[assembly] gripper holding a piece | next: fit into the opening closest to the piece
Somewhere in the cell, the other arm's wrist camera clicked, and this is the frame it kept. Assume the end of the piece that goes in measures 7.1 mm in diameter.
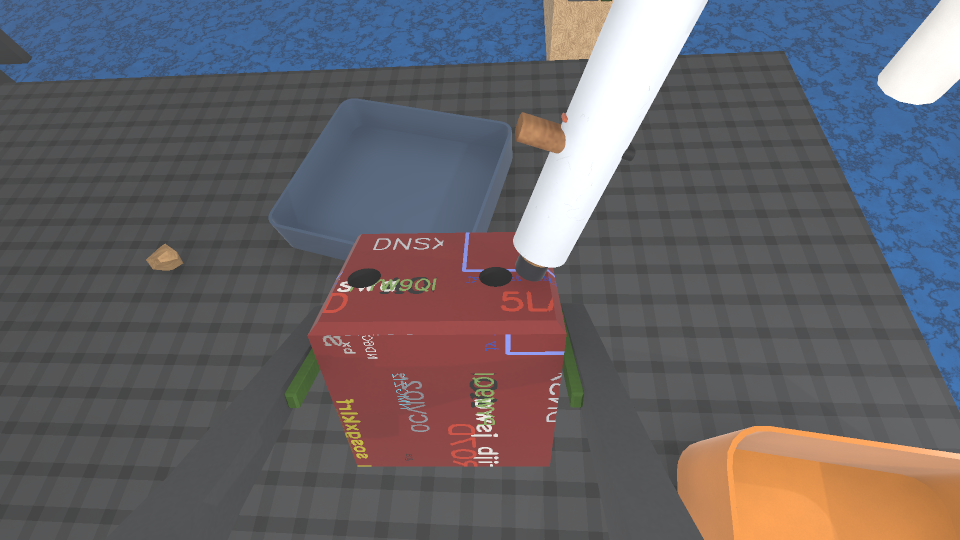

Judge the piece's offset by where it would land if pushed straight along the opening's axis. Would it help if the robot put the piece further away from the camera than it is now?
Yes

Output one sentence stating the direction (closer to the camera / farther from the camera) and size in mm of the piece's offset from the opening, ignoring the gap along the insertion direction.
The piece is 2.1 mm closer to the camera.

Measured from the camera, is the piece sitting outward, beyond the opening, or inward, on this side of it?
Inward

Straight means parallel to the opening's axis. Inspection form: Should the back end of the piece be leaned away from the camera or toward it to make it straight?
The back end should be leaned 3° away from the camera.

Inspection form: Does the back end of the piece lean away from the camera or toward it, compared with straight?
The back end leans 3° toward the camera.

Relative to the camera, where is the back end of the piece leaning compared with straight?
Toward the camera

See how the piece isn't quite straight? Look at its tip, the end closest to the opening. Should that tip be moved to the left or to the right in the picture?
Right

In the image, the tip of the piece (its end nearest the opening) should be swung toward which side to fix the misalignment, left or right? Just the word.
right

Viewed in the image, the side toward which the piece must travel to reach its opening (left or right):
Left

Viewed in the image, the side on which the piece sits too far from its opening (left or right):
Right

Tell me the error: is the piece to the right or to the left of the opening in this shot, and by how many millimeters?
To the right, 7.8 millimeters
